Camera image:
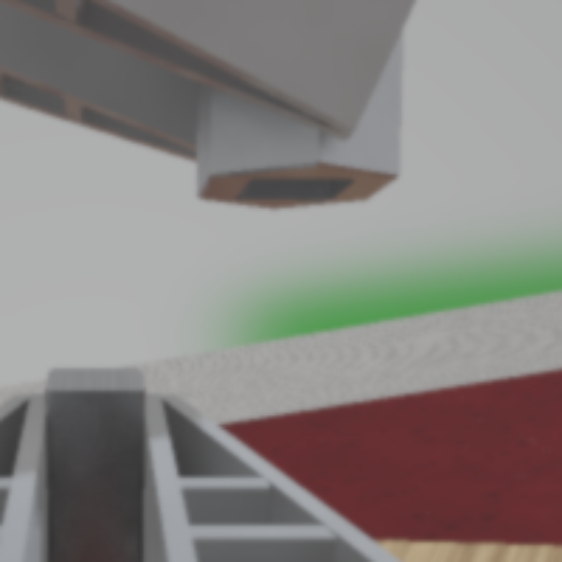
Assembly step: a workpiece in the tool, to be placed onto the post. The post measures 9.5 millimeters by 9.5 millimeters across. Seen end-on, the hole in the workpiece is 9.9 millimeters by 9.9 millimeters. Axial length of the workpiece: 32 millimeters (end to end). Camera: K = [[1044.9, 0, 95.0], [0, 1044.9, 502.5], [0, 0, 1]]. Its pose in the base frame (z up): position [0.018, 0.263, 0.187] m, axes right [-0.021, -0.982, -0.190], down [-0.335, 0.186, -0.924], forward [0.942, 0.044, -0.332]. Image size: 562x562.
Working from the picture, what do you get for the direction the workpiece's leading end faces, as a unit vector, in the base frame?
[-0.25, 0.19, -0.95]

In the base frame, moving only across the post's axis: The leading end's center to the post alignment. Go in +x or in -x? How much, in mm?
-x, 4.0 mm

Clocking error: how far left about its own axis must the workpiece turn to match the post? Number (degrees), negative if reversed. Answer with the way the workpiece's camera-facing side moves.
+2

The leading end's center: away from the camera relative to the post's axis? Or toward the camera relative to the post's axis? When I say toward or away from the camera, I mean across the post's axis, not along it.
away

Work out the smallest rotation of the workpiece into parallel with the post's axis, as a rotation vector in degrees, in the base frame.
[0, -14, -3]

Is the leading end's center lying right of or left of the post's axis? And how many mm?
right, 18.7 mm

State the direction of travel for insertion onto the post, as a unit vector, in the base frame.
[0.00, 0.19, -0.98]

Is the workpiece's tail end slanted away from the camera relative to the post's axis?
yes

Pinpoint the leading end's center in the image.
(293, 189)

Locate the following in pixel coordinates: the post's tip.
(95, 378)

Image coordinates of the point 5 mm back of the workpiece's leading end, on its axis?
(294, 136)

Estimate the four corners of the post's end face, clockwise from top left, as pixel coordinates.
(49, 368), (141, 368), (146, 390), (45, 390)

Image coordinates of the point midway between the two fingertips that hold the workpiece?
(362, 80)

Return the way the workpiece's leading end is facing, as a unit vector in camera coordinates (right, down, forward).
[0.00, 1.00, 0.09]

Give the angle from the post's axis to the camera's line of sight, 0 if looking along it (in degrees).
77°

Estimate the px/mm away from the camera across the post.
2.4

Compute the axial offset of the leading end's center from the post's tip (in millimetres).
17.6 mm

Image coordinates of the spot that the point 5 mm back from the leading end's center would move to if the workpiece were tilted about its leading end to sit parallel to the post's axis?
(296, 135)

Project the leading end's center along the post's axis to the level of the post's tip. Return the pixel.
(282, 369)

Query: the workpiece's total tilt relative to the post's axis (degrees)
15°
